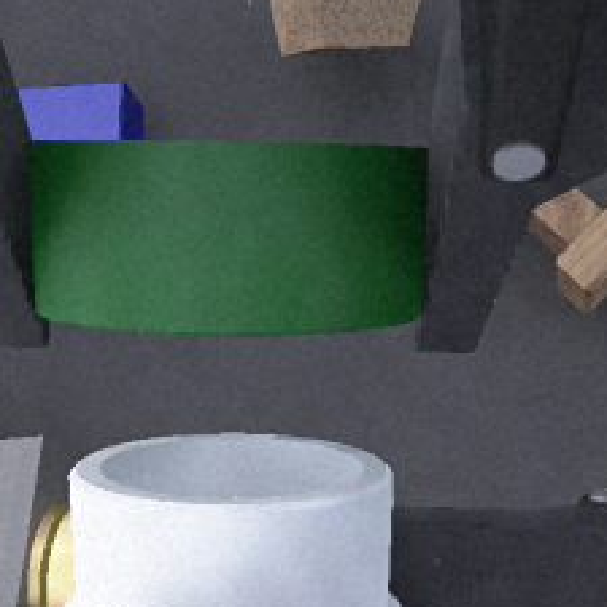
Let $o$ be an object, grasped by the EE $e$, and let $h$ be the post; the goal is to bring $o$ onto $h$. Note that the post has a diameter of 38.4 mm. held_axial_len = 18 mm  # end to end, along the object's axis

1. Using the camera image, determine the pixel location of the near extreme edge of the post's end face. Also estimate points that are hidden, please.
(232, 504)
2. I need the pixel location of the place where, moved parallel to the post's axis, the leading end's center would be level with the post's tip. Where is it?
(232, 464)
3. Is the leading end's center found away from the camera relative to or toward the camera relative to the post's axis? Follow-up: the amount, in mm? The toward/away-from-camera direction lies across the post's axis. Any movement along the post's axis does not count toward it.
away, 0.4 mm
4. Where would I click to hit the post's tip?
(232, 464)
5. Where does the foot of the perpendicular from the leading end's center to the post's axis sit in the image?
(231, 311)
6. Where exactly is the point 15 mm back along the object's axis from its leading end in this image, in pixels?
(229, 172)
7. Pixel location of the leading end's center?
(230, 311)
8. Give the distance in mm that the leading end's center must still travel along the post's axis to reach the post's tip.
17.9 mm
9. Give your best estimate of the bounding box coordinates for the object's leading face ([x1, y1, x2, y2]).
[36, 293, 420, 335]
